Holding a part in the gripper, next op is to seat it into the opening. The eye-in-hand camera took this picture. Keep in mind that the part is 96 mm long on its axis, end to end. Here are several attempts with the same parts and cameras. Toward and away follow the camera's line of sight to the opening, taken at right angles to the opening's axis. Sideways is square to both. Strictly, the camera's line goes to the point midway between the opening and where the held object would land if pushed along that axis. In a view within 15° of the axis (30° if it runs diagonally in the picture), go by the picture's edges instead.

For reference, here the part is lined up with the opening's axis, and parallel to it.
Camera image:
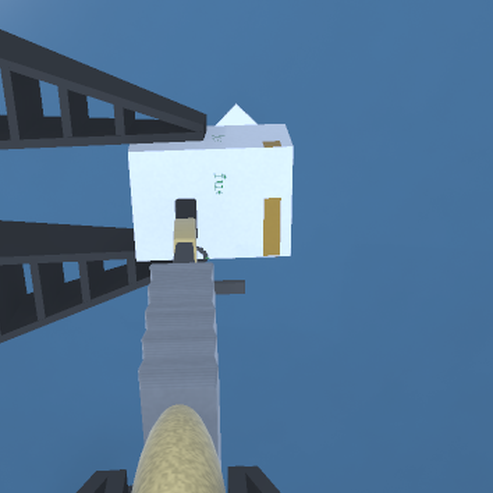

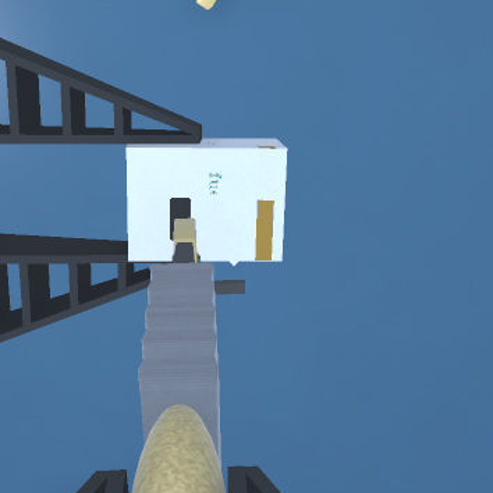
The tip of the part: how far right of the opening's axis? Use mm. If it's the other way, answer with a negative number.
+0.9

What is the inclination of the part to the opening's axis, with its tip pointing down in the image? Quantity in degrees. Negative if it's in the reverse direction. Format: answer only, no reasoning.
-10

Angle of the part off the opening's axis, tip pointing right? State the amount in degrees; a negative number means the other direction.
+2
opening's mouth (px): x=180, y=219

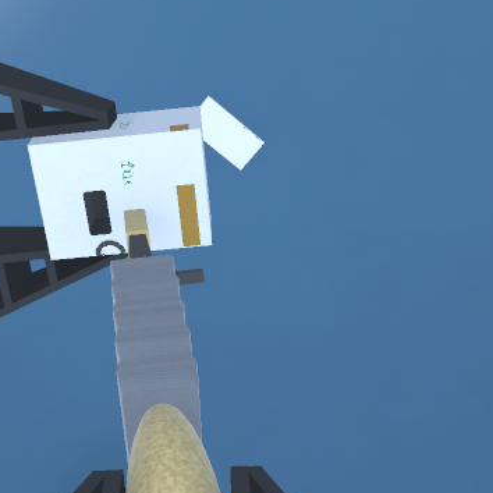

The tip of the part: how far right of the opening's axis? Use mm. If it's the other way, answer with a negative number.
+7.4

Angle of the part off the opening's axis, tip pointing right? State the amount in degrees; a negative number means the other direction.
-7
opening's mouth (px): x=97, y=213

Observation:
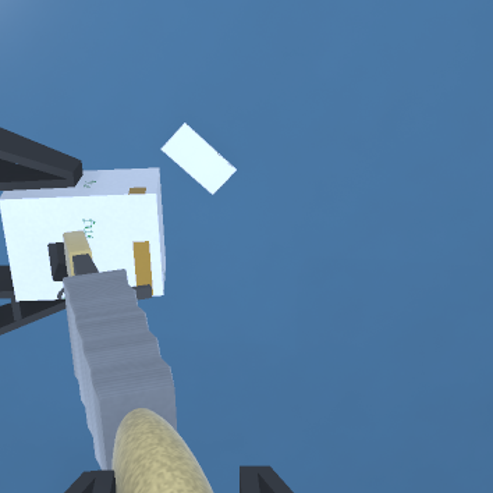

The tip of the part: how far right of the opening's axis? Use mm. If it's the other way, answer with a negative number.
+1.7

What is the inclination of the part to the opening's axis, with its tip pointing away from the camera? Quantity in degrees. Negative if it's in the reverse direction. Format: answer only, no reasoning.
+6

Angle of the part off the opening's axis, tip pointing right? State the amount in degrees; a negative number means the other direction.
-13
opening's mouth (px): x=60, y=262

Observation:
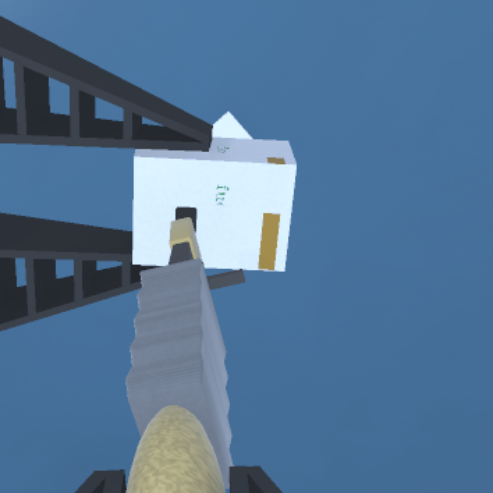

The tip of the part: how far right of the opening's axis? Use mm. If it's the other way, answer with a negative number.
+0.1

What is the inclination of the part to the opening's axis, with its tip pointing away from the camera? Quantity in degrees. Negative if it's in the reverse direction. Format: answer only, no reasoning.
0

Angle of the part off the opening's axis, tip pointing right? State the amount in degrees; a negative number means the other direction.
0
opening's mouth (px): x=185, y=227

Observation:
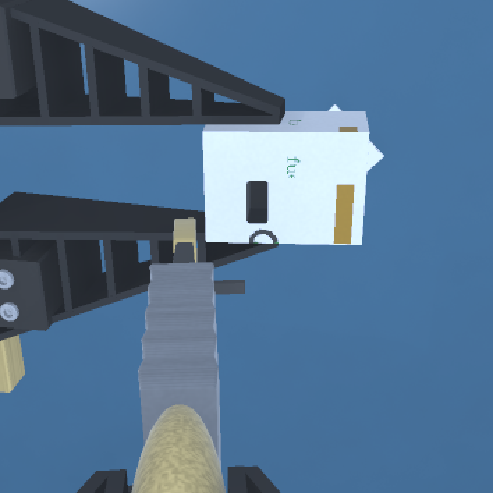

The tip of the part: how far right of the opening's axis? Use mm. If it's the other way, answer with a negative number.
-11.5

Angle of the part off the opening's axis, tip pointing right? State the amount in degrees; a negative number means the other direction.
-8
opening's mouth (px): x=257, y=202

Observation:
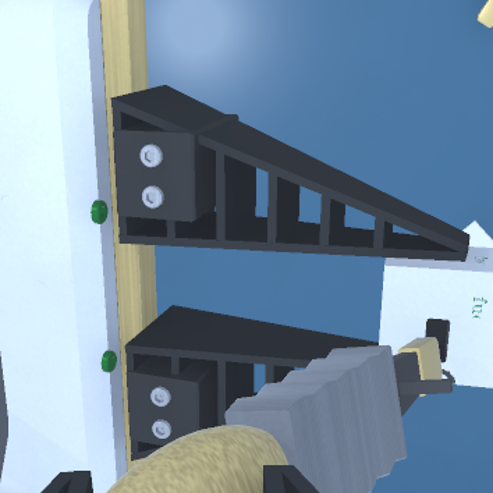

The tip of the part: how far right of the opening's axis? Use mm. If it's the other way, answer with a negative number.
-0.7

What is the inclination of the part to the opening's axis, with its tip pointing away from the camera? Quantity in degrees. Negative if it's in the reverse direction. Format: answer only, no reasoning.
+10

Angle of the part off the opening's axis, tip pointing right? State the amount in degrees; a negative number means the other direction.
+17
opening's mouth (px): x=436, y=340

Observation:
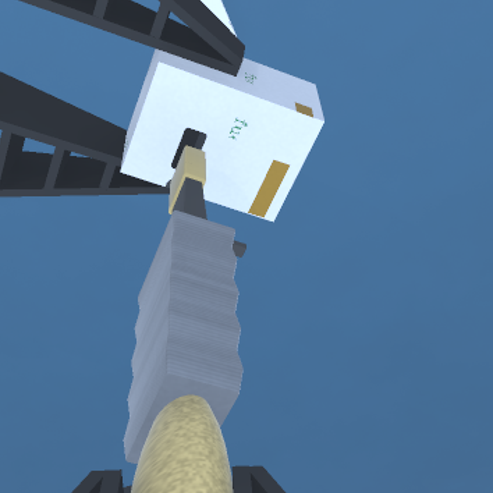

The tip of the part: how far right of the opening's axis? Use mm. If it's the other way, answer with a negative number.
-0.1

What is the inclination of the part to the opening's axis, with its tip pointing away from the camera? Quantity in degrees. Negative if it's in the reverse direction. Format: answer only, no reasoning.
0

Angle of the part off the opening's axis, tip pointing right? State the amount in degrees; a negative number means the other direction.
0
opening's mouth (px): x=188, y=151
